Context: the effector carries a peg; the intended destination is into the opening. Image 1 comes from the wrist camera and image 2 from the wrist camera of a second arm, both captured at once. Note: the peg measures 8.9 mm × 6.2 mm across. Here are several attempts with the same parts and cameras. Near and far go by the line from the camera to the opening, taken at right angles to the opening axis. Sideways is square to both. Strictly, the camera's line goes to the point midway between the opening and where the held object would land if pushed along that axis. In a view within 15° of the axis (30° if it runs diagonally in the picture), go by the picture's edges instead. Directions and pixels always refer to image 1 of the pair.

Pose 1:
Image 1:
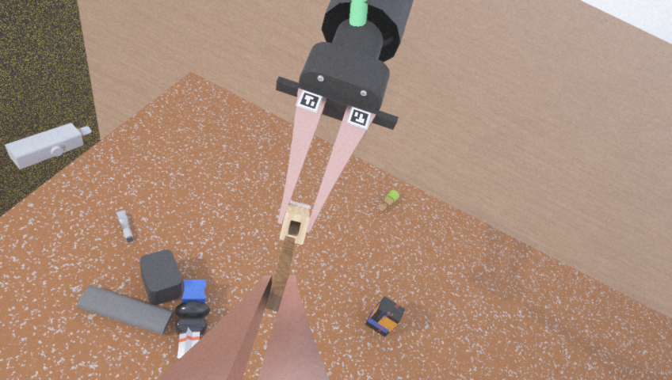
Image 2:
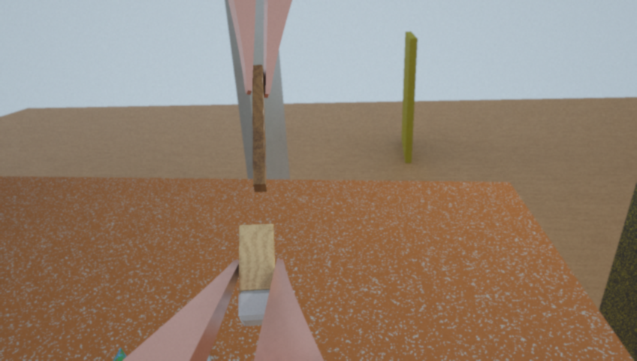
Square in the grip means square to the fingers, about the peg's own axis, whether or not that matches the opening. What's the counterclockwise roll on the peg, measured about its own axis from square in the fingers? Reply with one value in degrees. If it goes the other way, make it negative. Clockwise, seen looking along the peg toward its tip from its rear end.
-18
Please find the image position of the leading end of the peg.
[288, 244]
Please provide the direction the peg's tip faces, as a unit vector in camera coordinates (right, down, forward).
[-0.04, -0.17, 0.98]

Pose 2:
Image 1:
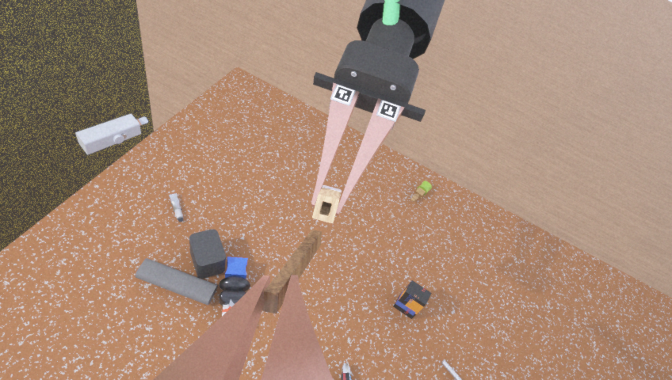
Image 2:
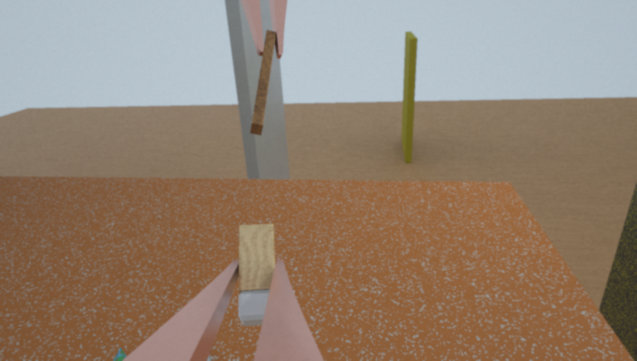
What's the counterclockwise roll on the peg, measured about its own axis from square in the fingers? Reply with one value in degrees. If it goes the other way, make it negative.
-6
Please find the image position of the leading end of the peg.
[315, 237]
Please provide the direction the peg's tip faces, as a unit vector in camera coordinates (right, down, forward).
[0.20, -0.24, 0.95]

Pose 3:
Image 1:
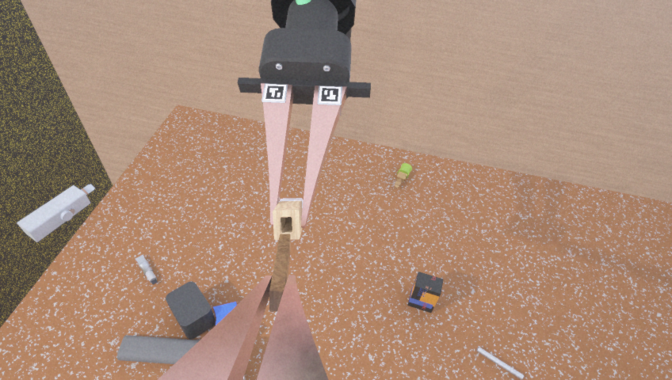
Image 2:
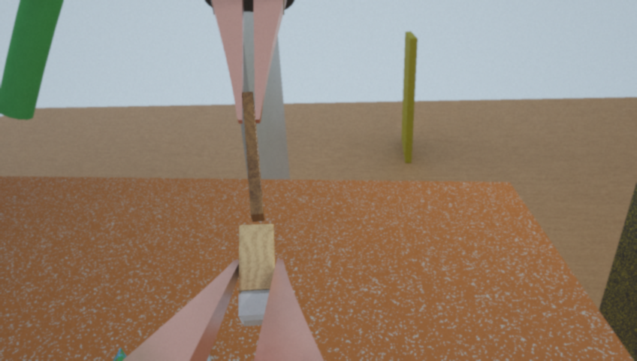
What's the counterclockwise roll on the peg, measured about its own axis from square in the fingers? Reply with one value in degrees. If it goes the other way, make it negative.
-1
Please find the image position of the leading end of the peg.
[285, 241]
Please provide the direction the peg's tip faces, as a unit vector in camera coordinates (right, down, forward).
[-0.07, -0.20, 0.98]

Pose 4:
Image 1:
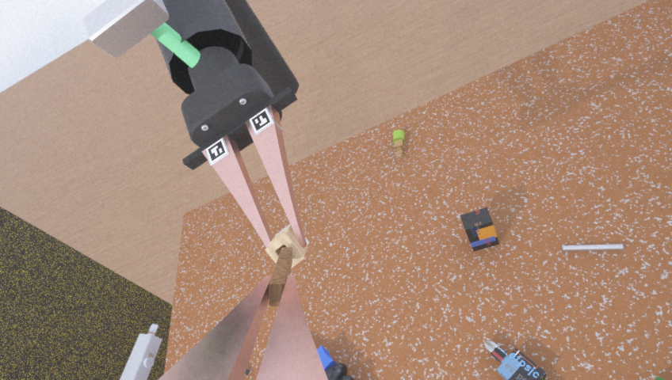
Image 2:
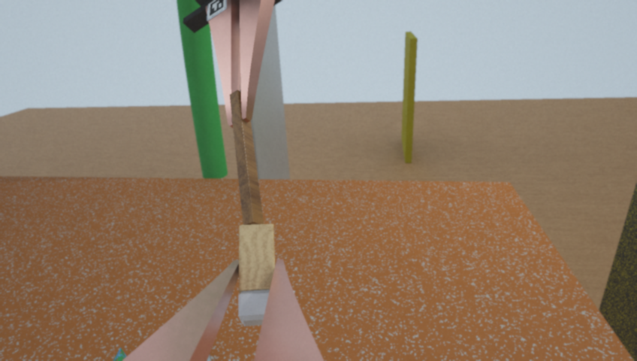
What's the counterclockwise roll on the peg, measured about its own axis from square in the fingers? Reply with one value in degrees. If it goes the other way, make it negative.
0
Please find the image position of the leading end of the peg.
[286, 255]
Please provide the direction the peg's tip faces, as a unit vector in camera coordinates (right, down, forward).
[-0.05, -0.06, 1.00]

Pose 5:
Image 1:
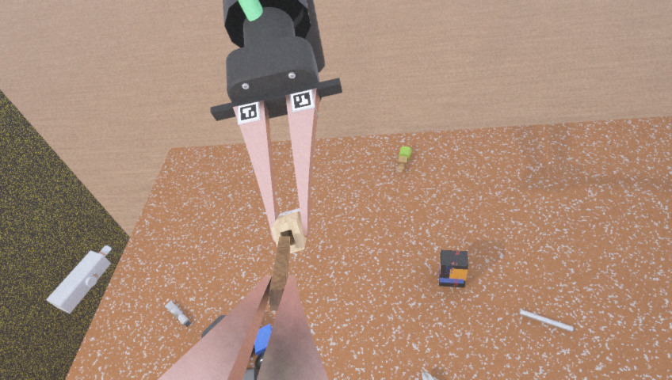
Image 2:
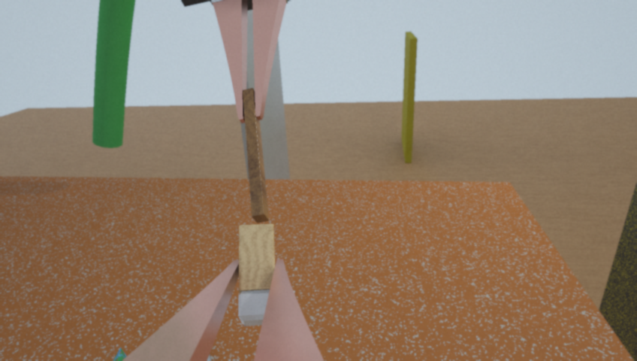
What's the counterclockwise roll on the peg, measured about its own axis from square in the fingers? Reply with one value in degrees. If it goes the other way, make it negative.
0
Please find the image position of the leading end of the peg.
[284, 243]
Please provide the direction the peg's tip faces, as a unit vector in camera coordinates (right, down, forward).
[-0.07, -0.18, 0.98]

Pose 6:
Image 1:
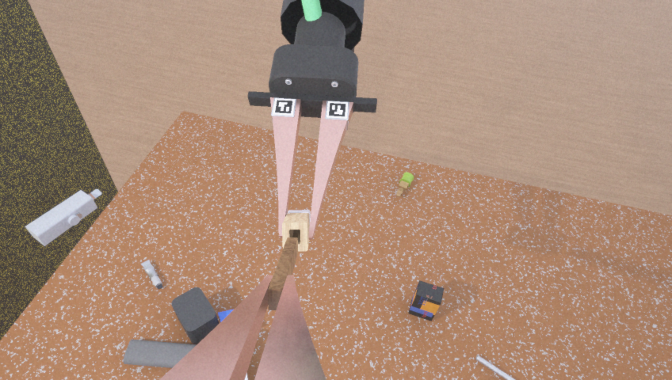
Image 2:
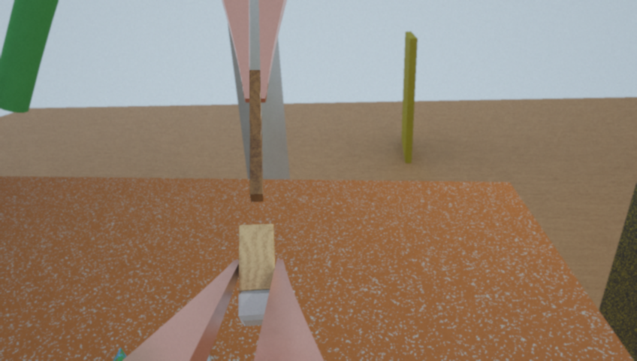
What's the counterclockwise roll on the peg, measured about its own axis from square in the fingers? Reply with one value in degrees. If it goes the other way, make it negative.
0
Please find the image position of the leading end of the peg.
[292, 245]
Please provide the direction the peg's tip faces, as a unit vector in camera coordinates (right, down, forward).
[0.00, -0.16, 0.99]
